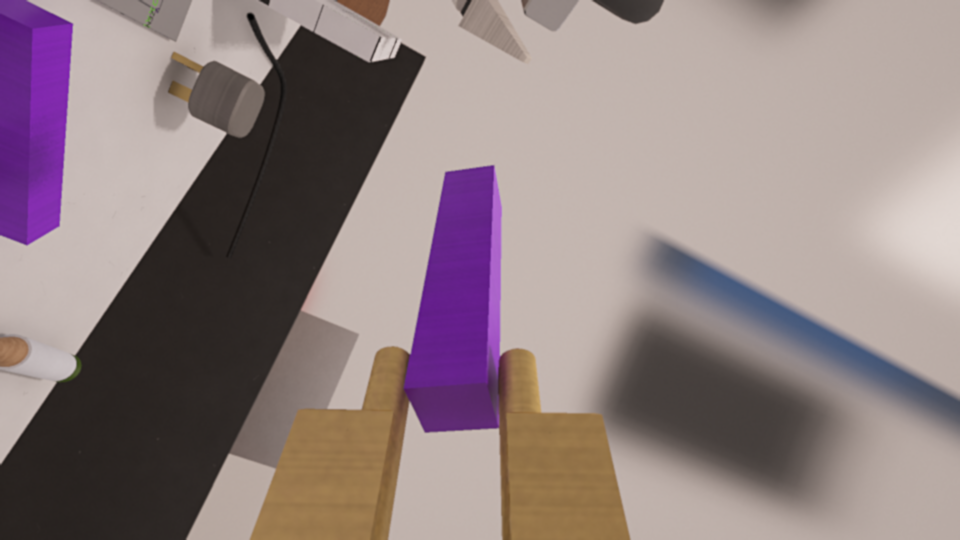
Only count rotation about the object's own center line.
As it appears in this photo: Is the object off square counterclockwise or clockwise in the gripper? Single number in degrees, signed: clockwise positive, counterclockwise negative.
-11

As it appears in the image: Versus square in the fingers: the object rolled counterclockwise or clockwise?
counterclockwise
